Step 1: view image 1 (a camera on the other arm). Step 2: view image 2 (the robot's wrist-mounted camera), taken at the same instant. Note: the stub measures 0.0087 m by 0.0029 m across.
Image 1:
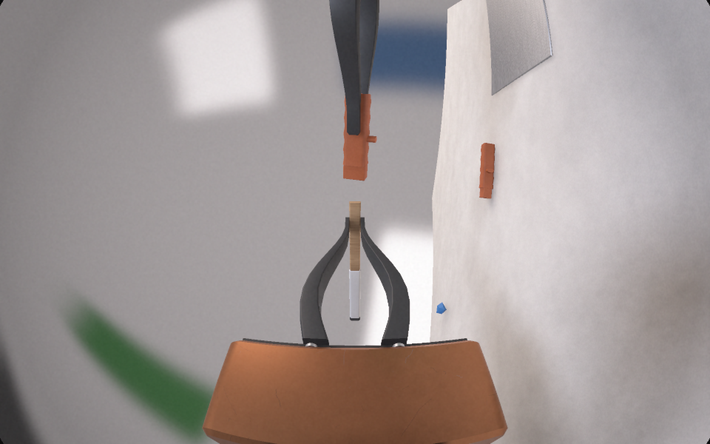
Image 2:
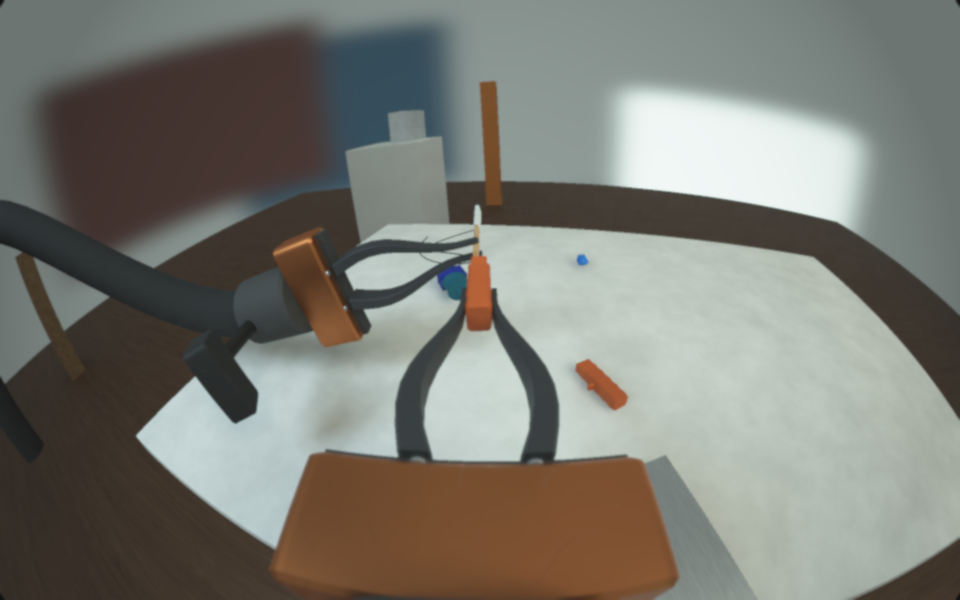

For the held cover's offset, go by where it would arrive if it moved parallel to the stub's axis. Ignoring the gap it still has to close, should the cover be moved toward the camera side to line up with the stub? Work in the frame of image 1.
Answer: Yes

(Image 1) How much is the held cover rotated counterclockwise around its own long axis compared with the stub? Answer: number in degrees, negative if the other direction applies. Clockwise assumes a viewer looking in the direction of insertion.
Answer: -14

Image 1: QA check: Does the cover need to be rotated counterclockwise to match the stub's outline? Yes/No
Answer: Yes
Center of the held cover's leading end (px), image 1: (355, 177)
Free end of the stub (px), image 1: (355, 201)
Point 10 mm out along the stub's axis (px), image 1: (355, 189)
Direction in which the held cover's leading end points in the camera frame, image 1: [-0.03, 0.88, 0.48]
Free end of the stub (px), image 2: (475, 256)
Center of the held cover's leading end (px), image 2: (479, 266)
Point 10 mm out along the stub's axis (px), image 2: (475, 262)
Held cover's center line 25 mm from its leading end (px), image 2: (479, 285)
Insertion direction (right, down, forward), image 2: [0.01, -0.50, 0.86]
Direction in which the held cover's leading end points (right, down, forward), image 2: [0.00, -0.53, 0.85]
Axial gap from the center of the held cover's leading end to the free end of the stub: 18.2 mm
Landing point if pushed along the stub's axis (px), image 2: (479, 256)
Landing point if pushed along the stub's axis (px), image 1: (355, 200)

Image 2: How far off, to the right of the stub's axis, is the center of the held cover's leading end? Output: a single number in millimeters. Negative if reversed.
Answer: 2.7

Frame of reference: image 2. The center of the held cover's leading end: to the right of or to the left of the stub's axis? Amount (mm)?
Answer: 2.7 mm right
